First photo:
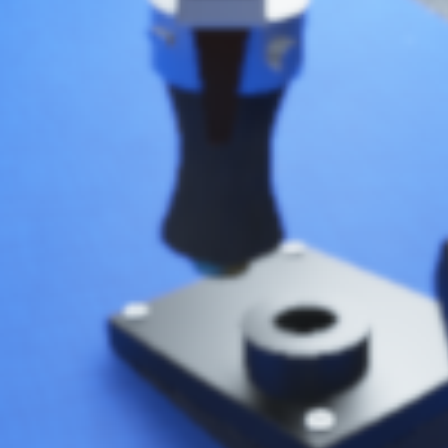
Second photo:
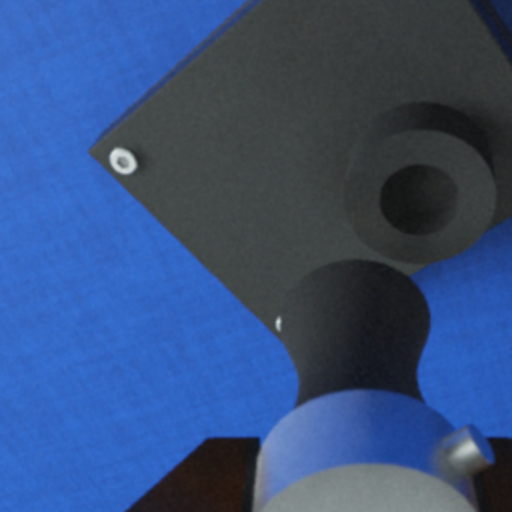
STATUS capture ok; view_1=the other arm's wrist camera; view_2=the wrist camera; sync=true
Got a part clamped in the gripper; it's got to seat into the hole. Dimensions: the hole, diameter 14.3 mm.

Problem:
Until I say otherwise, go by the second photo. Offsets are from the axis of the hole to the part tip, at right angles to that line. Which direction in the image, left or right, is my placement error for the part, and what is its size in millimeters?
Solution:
Left, 10 mm

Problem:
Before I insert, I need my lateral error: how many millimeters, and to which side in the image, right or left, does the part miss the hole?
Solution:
10 mm, left

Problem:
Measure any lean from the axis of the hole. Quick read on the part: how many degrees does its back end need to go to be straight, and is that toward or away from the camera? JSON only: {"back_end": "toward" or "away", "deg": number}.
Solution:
{"back_end": "away", "deg": 5.4}

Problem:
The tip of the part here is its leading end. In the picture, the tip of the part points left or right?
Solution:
left

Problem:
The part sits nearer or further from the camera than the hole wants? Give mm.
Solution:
Further, 17 mm.

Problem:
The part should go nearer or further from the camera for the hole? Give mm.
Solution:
Nearer, 17 mm.

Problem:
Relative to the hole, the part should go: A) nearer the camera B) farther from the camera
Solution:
A
